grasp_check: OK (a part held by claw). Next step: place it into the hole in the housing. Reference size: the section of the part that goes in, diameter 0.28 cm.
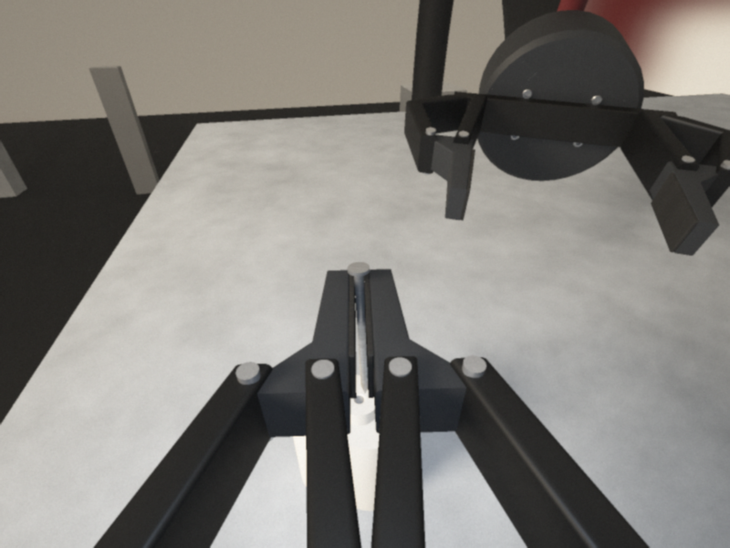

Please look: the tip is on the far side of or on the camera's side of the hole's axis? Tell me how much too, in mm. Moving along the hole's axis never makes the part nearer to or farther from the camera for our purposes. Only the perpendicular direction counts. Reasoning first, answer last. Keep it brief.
Tip at [365, 393], hole at [359, 398]
Gap along the axis ≈ 8.0 mm
Pushed straight in, it lands at [365, 407]
Its miss has a component of 8.9 px towards the camera
Scale that way ≈ 2.4 px/mm
Offset = 8.9 / 2.4 = 3.7 mm
=> 3.7 mm to the camera's side
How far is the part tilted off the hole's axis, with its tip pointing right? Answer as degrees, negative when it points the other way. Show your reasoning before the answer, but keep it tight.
Tip at [365, 393]
30 mm back along its center line: [361, 323]
If it were straight, that would be at [364, 328]
The difference has a component of 2.5 px left
At about 3.37 px/mm, that's 2.5 / 3.37 = 0.7 mm
Its tail end leans asin(0.7 / 30) = 1° that way, so its tip points right
=> 1
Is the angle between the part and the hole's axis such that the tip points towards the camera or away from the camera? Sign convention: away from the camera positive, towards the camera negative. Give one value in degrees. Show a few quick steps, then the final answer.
If it were straight, the part would be seen about 37° from end-on
It's seen about 41° from end-on
Its tail end leans 41 - 37 = 4° away from the camera, so its tip points towards the camera
=> -4
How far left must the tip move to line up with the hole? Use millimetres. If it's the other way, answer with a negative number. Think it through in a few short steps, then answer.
Tip at [365, 393], hole at [359, 398]
Gap along the axis ≈ 8.0 mm
Pushed straight in, it lands at [365, 407]
Its miss has a component of 5.8 px right
Scale that way ≈ 2.81 px/mm
Offset = 5.8 / 2.81 = 2.1 mm
=> 2.1
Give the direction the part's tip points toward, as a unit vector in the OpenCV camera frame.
[0.04, 0.85, 0.52]
